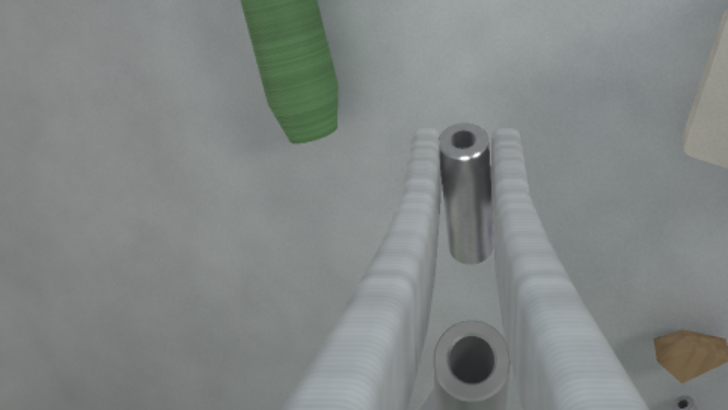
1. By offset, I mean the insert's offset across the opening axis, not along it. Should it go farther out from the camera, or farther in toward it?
Farther in toward the camera, 5.1 mm.
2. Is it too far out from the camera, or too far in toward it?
Too far out from the camera, 5.1 mm.
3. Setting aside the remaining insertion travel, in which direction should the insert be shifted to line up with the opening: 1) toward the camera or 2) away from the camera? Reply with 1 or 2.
1
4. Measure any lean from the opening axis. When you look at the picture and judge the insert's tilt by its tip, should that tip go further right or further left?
The tip should go further left.
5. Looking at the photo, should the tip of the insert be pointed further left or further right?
It should be pointed further left.
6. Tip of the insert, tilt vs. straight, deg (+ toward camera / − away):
6°
